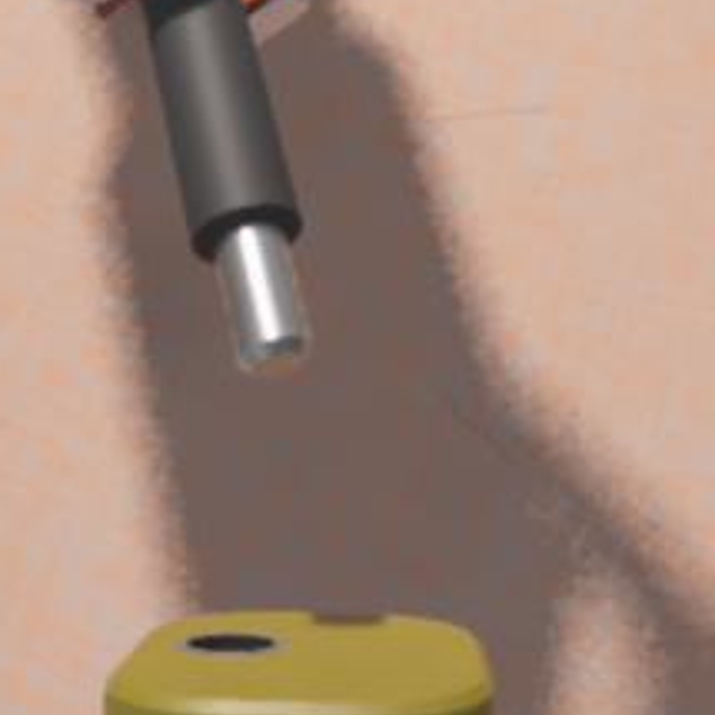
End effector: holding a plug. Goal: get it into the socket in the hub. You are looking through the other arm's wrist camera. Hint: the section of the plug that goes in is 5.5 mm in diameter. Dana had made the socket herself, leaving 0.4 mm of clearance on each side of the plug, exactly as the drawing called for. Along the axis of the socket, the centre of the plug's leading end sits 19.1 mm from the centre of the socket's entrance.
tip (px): [278, 365]
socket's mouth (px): [231, 643]
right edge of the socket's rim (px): [275, 643]
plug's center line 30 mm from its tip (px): [202, 46]
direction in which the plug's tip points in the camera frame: [0.25, 0.78, -0.57]
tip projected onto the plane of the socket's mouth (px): [269, 650]

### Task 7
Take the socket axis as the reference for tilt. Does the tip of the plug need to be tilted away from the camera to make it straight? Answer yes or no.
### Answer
yes

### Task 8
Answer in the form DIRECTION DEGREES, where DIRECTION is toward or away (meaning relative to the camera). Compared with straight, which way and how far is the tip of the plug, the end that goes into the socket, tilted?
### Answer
toward 26

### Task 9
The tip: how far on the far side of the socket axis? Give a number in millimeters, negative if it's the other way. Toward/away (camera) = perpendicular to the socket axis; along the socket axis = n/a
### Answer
-2

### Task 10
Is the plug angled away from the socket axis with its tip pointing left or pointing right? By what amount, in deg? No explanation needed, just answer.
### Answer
right, 14 degrees

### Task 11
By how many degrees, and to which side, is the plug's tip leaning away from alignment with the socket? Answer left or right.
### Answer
14 degrees, right

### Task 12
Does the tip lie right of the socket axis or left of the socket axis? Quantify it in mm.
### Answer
right, 3 mm

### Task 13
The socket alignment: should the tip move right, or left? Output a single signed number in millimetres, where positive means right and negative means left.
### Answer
-3
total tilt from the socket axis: 29 degrees
